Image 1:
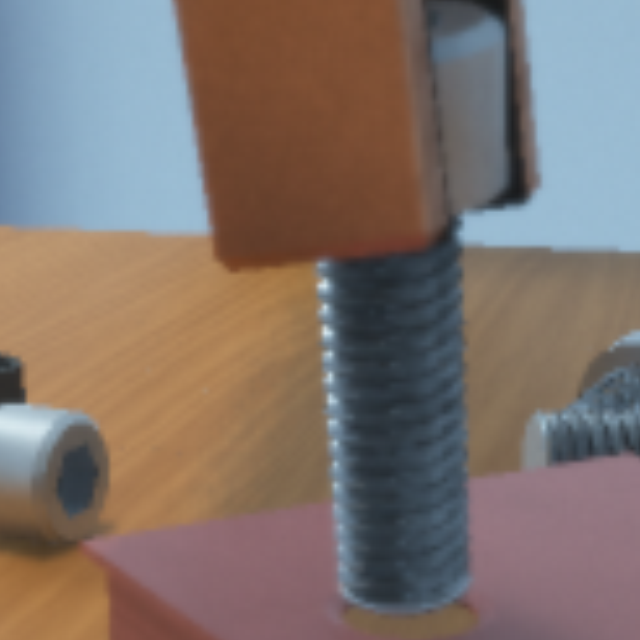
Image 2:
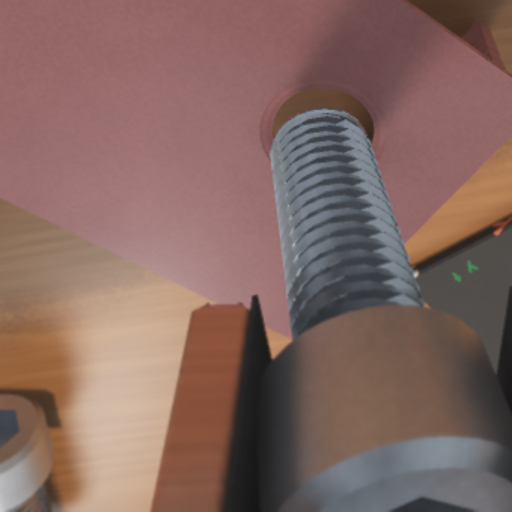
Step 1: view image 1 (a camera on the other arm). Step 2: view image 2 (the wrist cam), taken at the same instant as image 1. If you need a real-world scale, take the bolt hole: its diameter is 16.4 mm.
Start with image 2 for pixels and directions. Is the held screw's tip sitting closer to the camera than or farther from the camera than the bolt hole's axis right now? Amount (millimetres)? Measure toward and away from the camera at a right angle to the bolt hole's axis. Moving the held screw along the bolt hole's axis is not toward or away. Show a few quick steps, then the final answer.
Image 2: tip at (320, 148), bolt hole at (323, 134)
Image 1: tip at (405, 586), bolt hole at (410, 608)
Let g be the gap along the axis, d the offset away from image 2's camera, and s the offset to the right in image 2
s ≈ -0.3 mm
In image 2 it looks 2.1 mm out along the axis: 0.54 g + 0.84 d = 2.1
In image 1 it looks 2.5 mm out along the axis: 0.94 g + 0.16 d - 0.3 s = 2.5
Solving: g = 2.4 mm, d = 1.0 mm
Final answer: farther, 1.0 mm

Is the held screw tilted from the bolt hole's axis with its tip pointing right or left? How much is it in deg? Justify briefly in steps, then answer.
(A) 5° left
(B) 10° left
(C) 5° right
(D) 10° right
Tip at (320, 148)
50 mm back along its center line: (382, 426)
If it were straight, that would be at (293, 430)
The difference has a component of 88.9 px right
At about 10.13 px/mm, that's 88.9 / 10.13 = 8.8 mm
Its back end leans asin(8.8 / 50) = 10° that way, so its tip points left
Final answer: B

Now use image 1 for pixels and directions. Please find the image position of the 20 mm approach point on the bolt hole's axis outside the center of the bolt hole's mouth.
(416, 439)

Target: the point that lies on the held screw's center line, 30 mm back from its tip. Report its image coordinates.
(392, 338)

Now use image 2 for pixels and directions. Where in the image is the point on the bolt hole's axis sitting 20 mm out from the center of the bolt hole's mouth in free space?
(316, 213)

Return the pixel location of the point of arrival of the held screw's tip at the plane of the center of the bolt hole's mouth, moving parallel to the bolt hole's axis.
(320, 139)

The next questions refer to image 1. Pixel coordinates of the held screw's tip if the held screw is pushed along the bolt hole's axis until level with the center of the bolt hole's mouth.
(404, 605)

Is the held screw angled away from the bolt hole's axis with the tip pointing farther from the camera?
yes

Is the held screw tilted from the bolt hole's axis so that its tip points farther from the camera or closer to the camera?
farther
